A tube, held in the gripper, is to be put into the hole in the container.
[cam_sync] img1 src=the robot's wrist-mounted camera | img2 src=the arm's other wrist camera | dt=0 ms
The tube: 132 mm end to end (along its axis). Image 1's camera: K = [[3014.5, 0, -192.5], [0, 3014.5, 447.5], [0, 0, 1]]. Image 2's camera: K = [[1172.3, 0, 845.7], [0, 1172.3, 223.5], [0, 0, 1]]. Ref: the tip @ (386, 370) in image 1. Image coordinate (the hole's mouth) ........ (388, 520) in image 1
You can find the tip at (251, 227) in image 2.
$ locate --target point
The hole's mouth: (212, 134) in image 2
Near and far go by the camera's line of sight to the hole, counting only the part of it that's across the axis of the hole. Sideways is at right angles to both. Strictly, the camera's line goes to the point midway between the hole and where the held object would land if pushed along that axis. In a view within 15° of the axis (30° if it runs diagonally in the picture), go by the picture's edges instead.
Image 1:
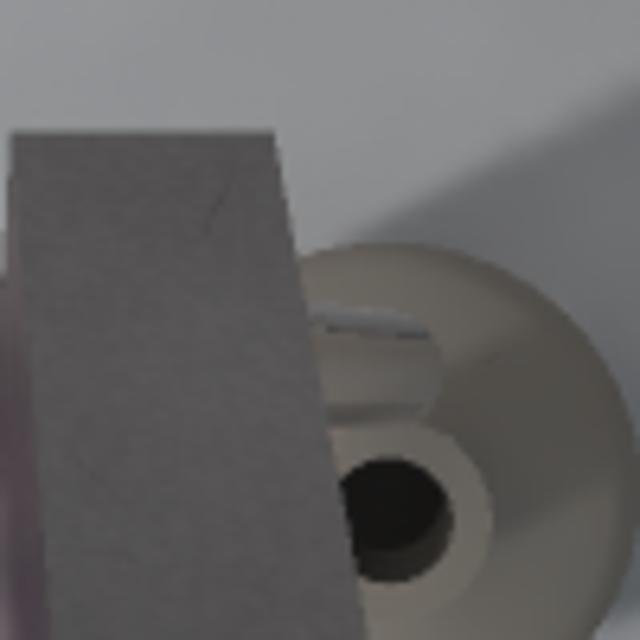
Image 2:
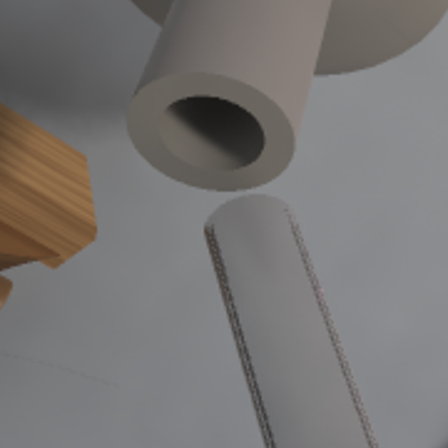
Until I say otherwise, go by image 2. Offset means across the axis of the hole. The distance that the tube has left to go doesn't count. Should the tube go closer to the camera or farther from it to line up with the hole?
Closer

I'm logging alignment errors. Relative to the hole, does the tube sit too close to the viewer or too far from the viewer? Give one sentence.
It sits too far from the viewer.

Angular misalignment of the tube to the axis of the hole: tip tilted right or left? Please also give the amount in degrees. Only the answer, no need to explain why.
18° left
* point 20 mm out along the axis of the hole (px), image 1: (391, 542)
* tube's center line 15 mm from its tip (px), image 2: (285, 334)
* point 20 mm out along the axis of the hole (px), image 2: (159, 294)
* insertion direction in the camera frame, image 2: [-0.18, -0.67, 0.72]
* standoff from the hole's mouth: 2 mm
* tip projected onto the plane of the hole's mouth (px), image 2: (254, 216)
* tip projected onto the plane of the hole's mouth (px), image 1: (386, 369)
